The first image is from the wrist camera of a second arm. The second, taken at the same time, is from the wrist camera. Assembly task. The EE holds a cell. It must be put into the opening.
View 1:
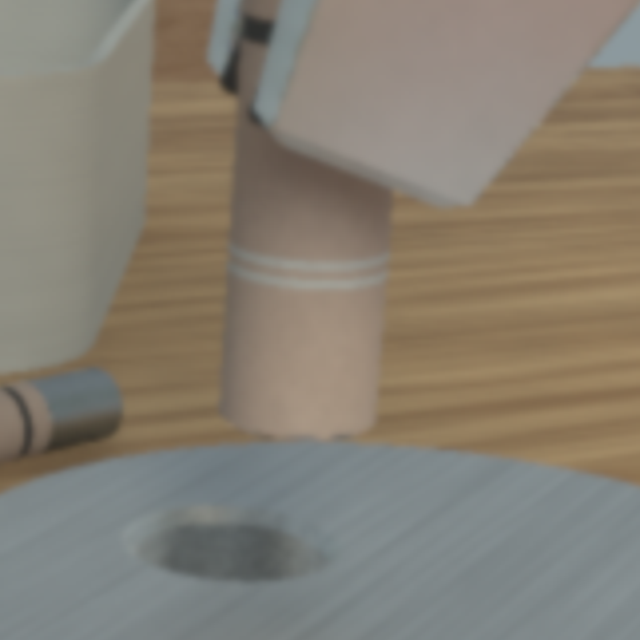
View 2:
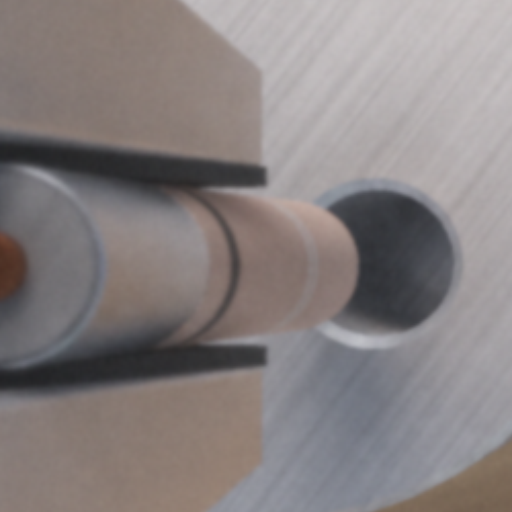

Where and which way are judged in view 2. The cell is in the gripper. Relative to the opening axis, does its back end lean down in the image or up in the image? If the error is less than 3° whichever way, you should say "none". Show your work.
Tip at (292, 266)
30 mm back along its center line: (120, 266)
If it were straight, that would be at (120, 266)
The difference has a component of 0.0 px down in the image
At about 16.57 px/mm, that's 0.0 / 16.57 = 0.0 mm
Its back end leans asin(0.0 / 30) = 0° that way
Answer: none
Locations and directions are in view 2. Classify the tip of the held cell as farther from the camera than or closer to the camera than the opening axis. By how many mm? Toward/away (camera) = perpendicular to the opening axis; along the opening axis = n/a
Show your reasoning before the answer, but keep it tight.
View 2: tip at (292, 266), opening at (374, 263)
View 1: tip at (296, 420), opening at (230, 542)
Let g be the gap along the axis, d the offset away from view 2's camera, and s the offset downward in view 2
s ≈ 0.3 mm
In view 2 it looks 6.2 mm out along the axis: 0.27 g + 0.96 d = 6.2
In view 1 it looks 8.5 mm out along the axis: 0.94 g + 0.06 d + 0.34 s = 8.5
Solving: g = 8.7 mm, d = 4.0 mm
Answer: Farther, 4.0 mm
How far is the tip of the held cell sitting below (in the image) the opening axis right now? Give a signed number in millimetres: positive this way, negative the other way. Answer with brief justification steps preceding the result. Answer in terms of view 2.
Tip at (292, 266), opening at (374, 263)
Gap along the axis ≈ 8.7 mm
Pushed straight in, it lands at (326, 266)
Its miss has a component of 3.3 px down in the image
Scale that way ≈ 11.48 px/mm
Offset = 3.3 / 11.48 = 0.3 mm
Answer: +0.3
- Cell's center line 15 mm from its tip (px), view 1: (311, 202)
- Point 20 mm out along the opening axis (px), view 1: (248, 257)
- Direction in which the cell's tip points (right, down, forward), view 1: [-0.04, 0.94, 0.33]
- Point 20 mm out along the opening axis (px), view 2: (296, 262)
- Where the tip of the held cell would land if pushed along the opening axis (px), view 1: (288, 540)
